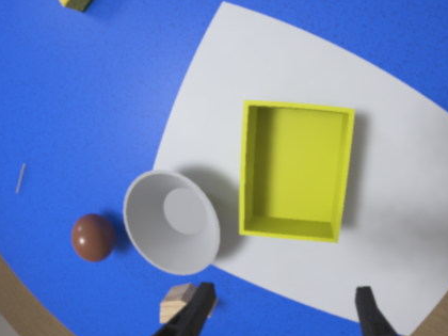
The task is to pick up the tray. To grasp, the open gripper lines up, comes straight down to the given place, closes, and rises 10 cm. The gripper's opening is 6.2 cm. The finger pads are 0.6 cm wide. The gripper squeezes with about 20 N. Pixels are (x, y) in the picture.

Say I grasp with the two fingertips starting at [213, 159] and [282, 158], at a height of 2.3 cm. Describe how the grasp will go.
It's held firmly, and lifts cleanly.
